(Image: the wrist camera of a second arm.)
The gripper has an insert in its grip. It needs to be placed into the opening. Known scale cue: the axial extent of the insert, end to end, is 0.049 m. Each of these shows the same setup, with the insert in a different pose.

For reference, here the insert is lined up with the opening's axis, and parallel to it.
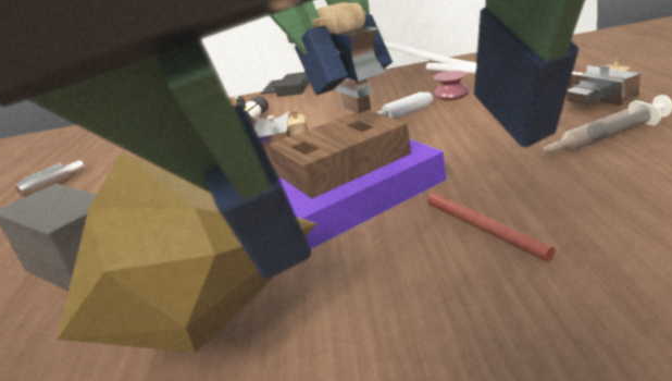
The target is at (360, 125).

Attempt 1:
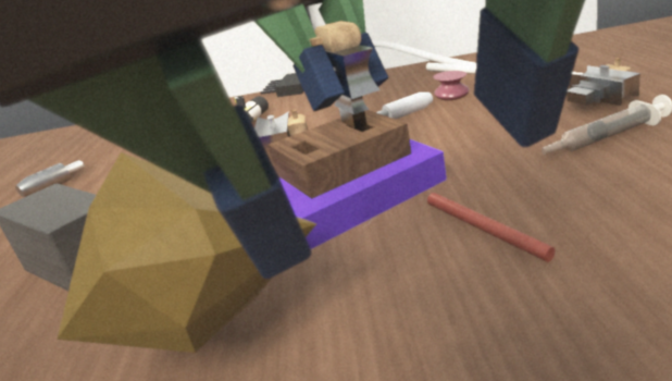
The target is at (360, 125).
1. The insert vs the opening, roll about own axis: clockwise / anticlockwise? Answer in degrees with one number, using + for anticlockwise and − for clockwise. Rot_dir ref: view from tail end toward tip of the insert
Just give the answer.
-4

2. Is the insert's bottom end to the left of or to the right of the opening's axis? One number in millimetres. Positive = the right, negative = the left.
-2.9

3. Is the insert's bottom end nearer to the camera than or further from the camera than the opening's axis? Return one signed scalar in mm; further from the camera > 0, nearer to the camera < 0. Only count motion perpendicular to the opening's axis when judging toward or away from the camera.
4.5

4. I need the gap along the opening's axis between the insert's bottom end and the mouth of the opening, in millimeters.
0.2 mm

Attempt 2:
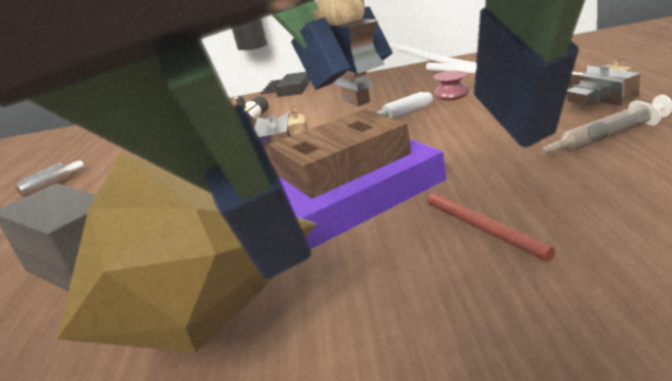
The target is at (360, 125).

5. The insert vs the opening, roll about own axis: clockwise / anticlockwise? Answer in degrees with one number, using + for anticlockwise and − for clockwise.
0

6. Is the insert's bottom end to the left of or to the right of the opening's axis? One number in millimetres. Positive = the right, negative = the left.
0.2

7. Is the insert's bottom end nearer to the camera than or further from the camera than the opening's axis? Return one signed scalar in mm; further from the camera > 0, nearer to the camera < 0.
-0.2

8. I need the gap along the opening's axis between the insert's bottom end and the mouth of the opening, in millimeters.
12.4 mm

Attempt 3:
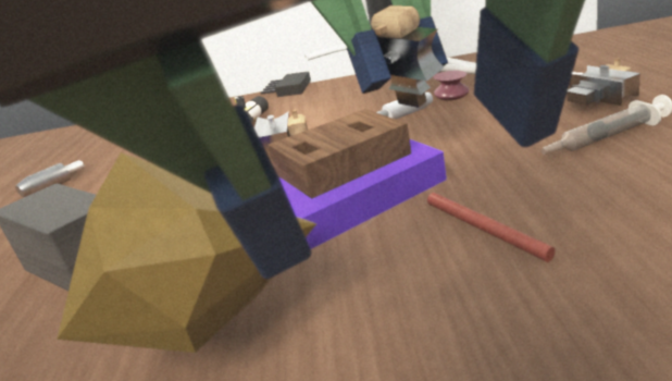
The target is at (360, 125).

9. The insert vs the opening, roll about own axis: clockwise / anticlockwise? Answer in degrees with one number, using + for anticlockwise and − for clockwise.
13

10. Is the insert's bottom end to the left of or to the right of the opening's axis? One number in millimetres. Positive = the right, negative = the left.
27.5

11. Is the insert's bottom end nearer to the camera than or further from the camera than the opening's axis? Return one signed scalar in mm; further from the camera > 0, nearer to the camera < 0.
14.0

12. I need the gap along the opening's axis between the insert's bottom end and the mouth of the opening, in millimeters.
2.8 mm

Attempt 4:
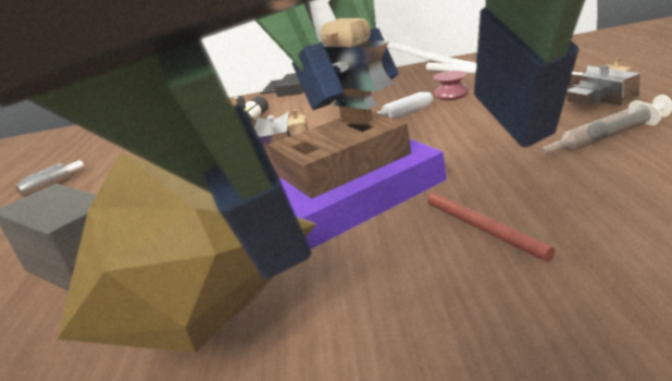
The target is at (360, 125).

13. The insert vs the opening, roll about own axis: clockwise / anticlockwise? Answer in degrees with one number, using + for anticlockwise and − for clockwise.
25

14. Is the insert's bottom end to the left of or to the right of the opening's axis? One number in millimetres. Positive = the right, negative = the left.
-1.5

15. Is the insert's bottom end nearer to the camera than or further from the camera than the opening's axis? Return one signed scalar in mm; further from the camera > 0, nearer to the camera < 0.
2.5

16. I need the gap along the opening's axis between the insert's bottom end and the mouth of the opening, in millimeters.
1.8 mm

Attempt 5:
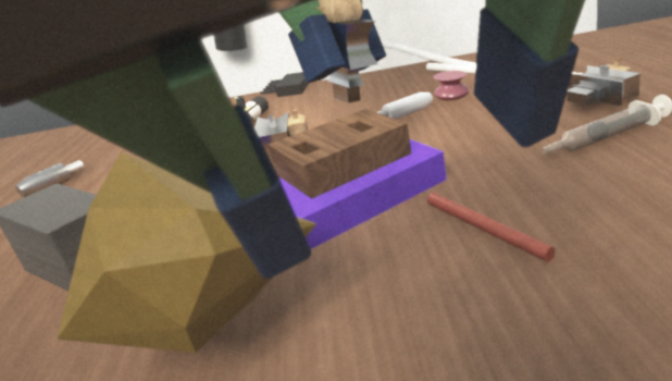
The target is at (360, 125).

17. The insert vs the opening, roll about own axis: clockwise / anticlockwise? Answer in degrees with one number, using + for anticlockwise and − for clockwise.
0

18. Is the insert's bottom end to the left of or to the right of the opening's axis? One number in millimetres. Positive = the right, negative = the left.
-4.1

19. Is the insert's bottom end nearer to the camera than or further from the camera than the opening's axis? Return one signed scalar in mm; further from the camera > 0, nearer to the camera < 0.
7.7

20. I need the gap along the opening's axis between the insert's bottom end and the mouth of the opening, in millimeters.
12.0 mm

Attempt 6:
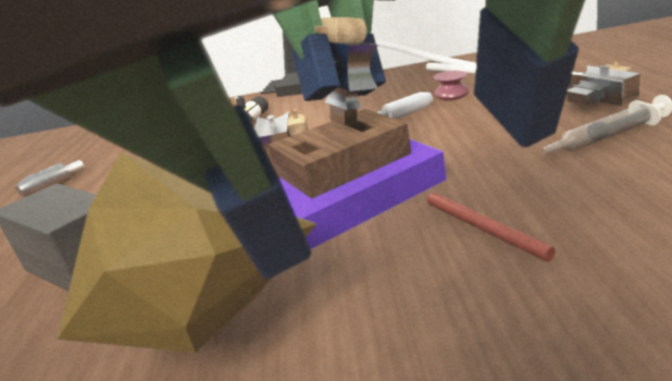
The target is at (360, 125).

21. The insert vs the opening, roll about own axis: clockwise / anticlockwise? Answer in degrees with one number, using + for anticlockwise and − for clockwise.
-1

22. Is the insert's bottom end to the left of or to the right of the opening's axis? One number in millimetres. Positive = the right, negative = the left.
-7.9

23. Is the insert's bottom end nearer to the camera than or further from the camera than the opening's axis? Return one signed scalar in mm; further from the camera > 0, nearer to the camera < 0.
-1.4

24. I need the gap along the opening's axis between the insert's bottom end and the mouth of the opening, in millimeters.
4.0 mm

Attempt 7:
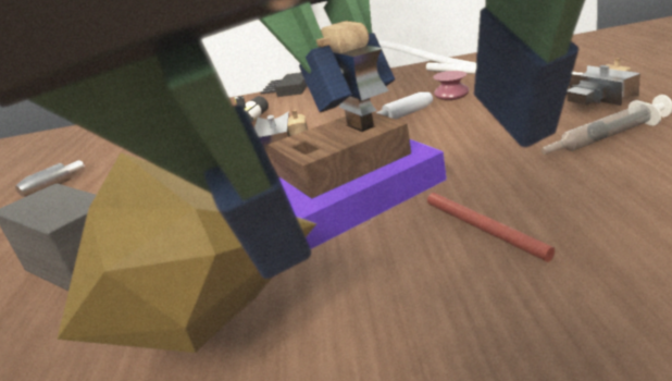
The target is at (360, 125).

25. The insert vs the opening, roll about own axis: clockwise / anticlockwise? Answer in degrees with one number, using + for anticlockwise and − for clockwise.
0

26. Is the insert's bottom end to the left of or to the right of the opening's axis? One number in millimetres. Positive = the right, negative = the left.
-0.1

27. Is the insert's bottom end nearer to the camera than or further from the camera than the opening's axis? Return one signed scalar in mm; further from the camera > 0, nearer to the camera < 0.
0.1

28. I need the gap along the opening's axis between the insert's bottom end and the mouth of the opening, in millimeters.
0.4 mm
